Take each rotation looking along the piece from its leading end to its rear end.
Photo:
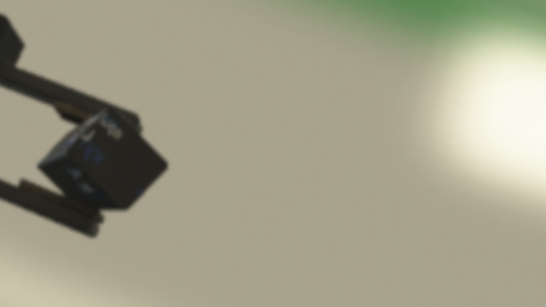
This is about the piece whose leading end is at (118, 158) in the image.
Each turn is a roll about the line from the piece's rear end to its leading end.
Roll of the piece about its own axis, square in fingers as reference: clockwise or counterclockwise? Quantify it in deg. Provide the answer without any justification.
Clockwise, 21°
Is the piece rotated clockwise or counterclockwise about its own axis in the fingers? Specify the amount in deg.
Clockwise, 21°
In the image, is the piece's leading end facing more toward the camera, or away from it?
Toward
